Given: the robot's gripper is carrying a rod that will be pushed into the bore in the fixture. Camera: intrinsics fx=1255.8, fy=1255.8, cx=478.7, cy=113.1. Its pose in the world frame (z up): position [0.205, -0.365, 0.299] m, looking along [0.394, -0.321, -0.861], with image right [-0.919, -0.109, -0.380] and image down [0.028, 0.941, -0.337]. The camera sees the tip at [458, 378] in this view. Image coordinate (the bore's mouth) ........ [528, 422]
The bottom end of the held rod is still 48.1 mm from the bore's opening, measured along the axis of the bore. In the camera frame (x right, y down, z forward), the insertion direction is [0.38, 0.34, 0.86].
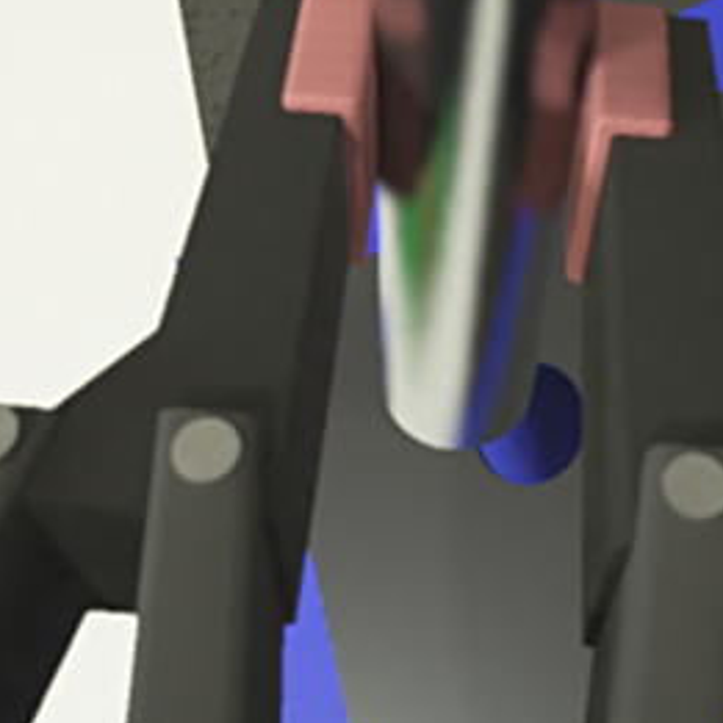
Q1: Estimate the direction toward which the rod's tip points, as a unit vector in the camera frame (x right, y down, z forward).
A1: [-0.05, 0.64, 0.77]

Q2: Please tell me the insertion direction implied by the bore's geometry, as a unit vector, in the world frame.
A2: [0.00, 0.00, -1.00]

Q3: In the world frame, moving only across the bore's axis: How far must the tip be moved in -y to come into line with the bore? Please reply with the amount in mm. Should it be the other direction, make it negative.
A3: -0.3

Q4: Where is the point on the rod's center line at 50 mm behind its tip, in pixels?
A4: [474, 149]

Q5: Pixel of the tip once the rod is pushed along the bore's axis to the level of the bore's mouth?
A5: [571, 423]

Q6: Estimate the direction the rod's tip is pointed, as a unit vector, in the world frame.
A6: [0.37, 0.36, -0.86]

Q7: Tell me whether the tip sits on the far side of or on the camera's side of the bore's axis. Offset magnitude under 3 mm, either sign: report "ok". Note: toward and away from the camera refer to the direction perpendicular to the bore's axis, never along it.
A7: Camera's side

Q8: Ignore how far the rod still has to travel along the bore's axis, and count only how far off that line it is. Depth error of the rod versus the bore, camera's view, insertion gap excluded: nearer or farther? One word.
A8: nearer

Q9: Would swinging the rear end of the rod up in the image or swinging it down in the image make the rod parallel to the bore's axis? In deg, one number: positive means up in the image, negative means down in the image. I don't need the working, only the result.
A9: -26.2

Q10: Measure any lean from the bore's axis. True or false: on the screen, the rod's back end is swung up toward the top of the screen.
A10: True

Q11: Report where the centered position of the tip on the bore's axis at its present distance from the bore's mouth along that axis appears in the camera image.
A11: [406, 377]

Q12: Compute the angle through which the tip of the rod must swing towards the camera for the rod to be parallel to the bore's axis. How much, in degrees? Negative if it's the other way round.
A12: +16.8

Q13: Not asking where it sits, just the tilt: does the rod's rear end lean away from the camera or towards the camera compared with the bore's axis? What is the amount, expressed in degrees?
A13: Towards, 16.8°

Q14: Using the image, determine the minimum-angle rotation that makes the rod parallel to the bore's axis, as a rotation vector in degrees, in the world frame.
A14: [-22, 22, 0]

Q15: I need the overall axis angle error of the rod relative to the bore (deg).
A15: 30.7°
